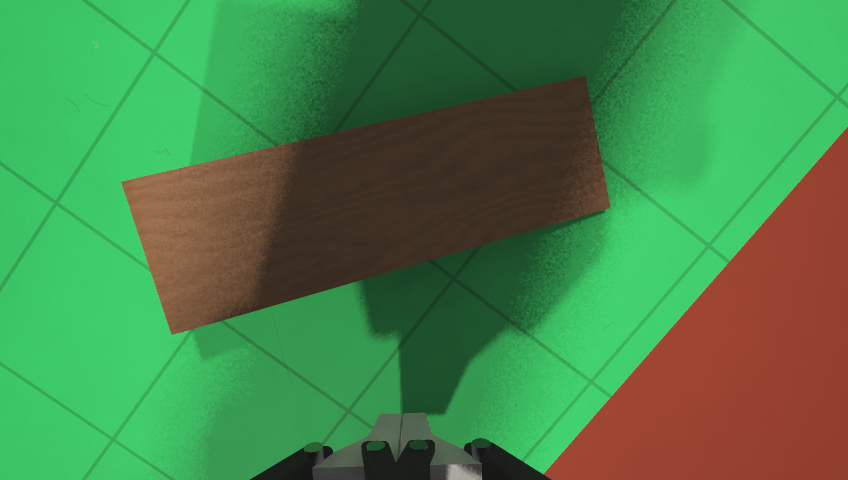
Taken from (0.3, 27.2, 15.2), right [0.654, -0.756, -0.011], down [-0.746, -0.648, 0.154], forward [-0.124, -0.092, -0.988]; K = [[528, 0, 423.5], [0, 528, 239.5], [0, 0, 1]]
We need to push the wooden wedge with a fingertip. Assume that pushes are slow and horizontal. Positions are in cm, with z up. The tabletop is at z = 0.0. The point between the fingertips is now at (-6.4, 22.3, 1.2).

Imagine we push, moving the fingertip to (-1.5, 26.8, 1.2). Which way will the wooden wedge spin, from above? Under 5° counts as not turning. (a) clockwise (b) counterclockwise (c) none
b

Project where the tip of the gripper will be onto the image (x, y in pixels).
(396, 219)

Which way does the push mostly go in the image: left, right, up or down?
up

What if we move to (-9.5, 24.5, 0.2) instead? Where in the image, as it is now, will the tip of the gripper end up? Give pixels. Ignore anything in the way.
(288, 458)
